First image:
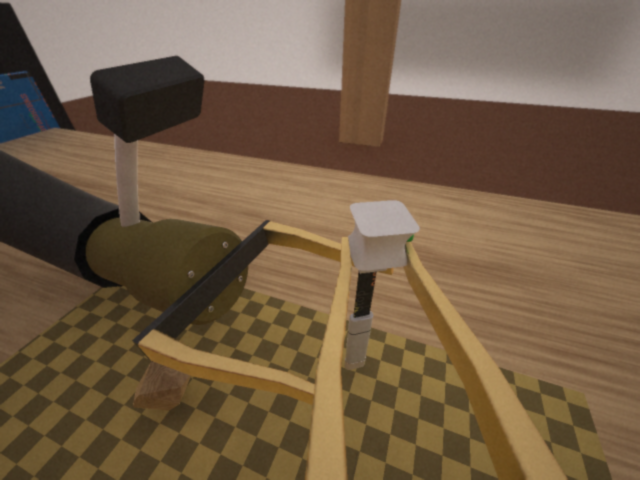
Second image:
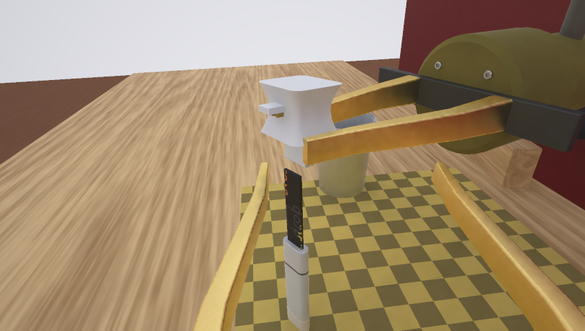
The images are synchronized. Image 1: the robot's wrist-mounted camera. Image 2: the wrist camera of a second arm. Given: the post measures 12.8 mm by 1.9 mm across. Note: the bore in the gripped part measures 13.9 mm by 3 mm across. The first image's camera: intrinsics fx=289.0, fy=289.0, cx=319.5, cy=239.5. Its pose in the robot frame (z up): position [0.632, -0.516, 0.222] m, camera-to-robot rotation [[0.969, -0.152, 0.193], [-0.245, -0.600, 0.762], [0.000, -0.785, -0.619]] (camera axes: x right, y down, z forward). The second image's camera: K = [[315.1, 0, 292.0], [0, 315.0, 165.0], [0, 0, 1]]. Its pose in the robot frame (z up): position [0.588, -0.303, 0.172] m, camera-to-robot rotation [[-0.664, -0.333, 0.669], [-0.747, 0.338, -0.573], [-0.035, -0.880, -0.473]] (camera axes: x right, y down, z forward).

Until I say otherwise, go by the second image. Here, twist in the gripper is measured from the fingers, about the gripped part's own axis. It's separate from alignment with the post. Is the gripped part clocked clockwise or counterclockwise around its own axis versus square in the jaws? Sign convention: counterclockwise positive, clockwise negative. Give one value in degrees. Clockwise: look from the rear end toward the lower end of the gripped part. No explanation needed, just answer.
10

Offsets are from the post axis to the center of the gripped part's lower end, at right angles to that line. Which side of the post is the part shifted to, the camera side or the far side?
The far side, 3.1 mm.

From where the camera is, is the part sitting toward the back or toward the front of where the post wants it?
back

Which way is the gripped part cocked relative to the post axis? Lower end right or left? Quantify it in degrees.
left, 2 deg

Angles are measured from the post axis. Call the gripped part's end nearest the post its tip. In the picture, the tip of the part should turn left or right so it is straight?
right

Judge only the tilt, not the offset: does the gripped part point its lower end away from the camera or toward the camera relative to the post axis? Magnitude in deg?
toward, 3 deg

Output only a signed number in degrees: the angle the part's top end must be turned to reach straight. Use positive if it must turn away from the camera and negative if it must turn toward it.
-3

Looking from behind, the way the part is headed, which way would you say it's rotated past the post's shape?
Clockwise.

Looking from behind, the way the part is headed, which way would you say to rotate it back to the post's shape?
Counterclockwise.
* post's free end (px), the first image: (368, 269)
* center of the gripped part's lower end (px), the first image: (371, 268)
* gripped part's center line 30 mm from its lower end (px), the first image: (380, 231)
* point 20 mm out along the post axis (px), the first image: (371, 244)
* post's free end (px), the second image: (292, 172)
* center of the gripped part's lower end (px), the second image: (299, 161)
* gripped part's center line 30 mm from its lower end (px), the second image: (299, 103)
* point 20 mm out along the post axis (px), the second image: (291, 136)
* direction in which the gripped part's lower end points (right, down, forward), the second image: [0.00, 0.91, 0.42]
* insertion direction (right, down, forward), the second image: [0.03, 0.88, 0.47]
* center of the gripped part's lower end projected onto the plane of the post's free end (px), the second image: (299, 169)
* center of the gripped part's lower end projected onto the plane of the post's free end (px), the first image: (370, 274)
